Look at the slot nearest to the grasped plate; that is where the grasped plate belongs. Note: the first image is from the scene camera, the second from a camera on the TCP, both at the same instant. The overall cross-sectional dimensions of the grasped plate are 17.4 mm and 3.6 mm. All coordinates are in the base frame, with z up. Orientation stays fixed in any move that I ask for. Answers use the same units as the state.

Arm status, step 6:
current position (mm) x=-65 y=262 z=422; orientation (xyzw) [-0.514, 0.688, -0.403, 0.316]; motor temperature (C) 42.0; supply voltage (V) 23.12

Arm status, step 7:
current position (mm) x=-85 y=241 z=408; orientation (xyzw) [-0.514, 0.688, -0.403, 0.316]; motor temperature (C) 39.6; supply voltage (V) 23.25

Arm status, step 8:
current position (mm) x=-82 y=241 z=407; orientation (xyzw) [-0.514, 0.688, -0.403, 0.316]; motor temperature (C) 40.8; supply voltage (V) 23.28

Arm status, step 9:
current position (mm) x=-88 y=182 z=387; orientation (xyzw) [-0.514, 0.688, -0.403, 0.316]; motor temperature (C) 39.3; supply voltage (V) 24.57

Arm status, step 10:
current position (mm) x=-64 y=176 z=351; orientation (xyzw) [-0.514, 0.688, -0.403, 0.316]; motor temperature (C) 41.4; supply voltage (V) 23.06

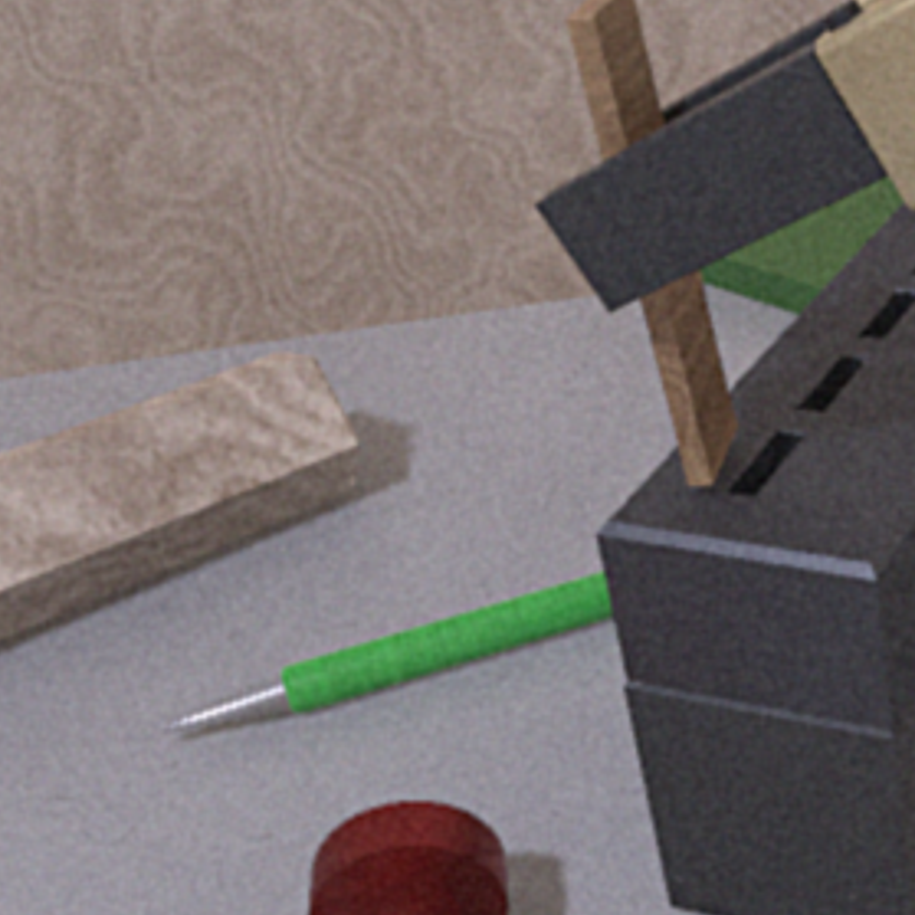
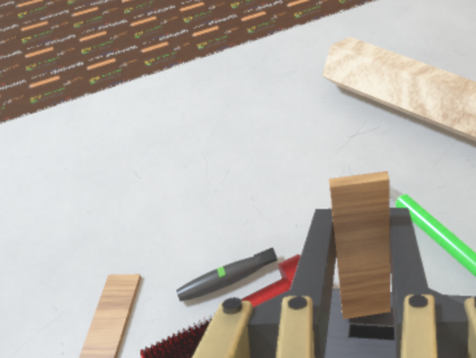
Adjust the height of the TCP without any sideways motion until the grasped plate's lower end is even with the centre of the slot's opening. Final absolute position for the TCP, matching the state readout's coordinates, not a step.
x=-64 y=176 z=349

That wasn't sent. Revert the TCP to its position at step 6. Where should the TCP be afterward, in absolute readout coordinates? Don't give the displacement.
x=-65 y=262 z=422
